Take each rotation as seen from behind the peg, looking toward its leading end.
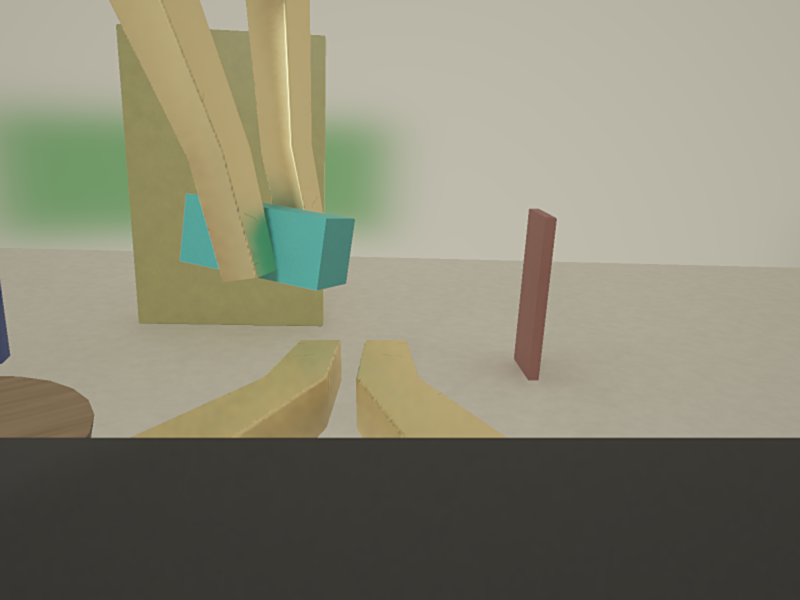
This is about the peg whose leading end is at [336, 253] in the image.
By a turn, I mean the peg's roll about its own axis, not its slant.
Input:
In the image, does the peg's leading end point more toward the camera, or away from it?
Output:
Toward
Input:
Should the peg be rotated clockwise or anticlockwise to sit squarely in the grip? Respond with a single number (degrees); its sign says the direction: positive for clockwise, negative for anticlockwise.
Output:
8.1
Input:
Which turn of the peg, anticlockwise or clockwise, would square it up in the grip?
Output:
Clockwise
